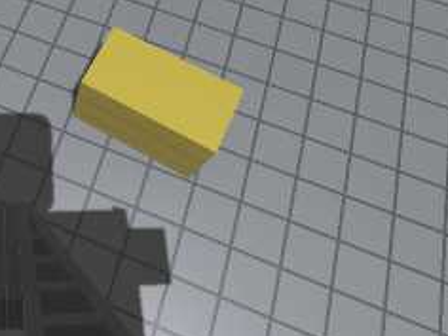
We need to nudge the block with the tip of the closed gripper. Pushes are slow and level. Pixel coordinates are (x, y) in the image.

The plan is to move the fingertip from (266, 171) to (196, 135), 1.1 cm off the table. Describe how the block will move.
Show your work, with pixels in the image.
In the image, it goes mostly left.
The center of mass is at (151, 103). Projected to the push's height, it's at (147, 110).
The push's line passes through the center of mass.
Pushing left, through the center of mass, slides it with almost no turn.
Answer: It slides along with almost no turn.
